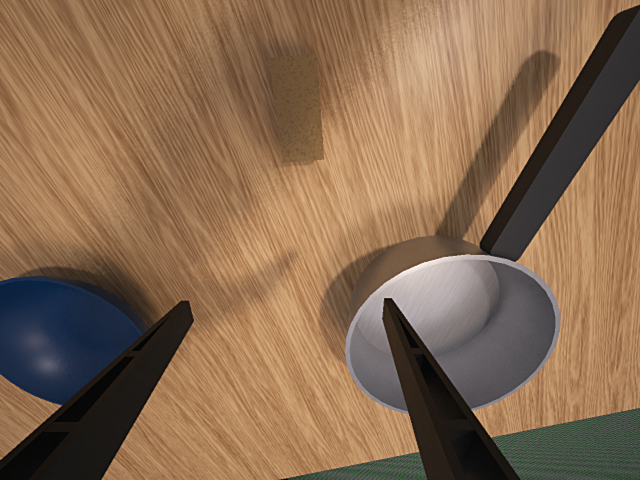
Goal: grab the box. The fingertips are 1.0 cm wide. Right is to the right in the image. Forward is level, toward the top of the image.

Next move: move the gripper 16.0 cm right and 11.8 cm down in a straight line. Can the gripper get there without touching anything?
No
